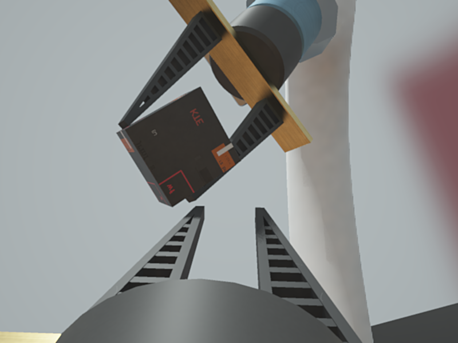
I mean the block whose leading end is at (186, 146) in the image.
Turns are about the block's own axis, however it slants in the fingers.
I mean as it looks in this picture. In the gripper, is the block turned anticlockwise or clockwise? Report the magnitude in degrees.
clockwise, 11 degrees
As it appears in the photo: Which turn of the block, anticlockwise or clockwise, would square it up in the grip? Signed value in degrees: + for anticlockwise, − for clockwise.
11
